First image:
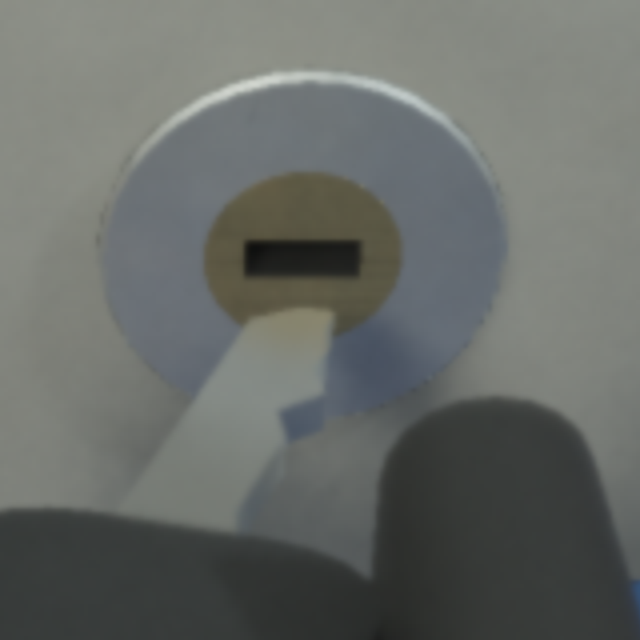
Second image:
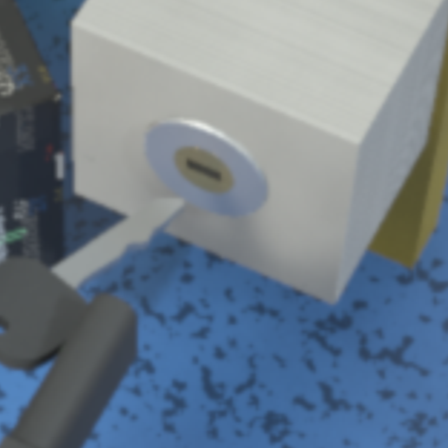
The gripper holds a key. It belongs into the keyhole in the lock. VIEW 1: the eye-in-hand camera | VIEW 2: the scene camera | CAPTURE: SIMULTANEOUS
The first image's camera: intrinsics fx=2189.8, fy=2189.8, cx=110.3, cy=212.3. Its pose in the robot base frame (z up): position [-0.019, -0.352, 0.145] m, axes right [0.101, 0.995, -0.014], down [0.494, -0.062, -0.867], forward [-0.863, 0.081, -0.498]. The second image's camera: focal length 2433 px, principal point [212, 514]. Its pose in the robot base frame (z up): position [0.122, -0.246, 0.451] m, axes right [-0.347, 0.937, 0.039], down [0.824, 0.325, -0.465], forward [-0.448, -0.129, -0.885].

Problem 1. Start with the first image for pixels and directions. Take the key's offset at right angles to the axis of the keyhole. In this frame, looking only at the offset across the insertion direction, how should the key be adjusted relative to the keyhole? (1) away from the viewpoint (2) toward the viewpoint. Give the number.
1

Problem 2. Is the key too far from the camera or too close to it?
Too close to the camera, by 1.3 mm.

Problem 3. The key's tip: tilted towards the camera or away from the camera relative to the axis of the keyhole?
Away

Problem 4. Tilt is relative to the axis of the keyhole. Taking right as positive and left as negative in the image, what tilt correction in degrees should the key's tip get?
-14.1°

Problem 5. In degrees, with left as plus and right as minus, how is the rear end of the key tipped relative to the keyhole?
+14.1°
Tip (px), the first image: [316, 326]
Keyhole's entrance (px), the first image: [302, 258]
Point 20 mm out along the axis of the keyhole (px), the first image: [329, 442]
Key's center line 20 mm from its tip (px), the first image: [239, 454]
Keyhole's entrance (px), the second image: [203, 170]
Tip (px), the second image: [180, 204]
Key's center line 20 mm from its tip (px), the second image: [107, 254]
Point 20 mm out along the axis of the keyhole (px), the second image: [156, 247]
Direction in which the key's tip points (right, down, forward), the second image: [0.66, -0.52, 0.55]
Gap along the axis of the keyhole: 10.1 mm
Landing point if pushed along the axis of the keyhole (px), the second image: [204, 165]
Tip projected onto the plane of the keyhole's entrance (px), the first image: [303, 240]

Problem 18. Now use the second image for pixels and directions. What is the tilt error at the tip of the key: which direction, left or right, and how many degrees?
Right, 19.2°

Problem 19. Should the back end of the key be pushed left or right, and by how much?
Right, 19.2°
